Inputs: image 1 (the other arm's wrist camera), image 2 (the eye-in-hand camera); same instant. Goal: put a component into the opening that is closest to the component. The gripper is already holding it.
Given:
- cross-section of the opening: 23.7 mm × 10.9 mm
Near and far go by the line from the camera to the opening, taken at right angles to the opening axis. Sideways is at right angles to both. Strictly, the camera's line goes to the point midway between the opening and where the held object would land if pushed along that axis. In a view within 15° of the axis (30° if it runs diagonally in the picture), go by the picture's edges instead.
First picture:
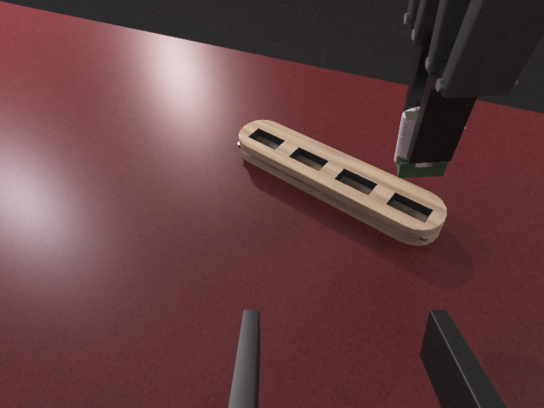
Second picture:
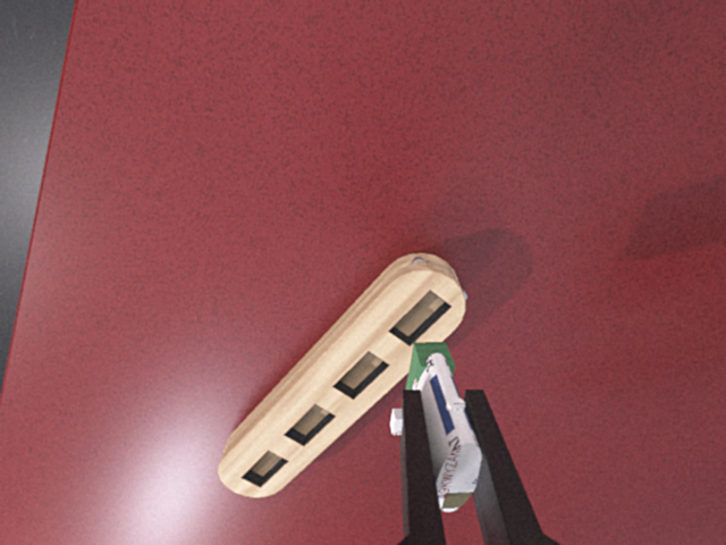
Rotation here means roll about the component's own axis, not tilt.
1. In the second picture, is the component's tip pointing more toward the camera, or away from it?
Away
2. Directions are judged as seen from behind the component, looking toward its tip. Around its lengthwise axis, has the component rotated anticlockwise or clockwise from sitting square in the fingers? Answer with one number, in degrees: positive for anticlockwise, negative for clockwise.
-4
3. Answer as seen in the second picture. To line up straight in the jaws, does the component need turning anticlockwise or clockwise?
Anticlockwise
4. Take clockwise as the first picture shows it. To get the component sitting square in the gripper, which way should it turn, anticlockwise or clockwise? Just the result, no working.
Anticlockwise
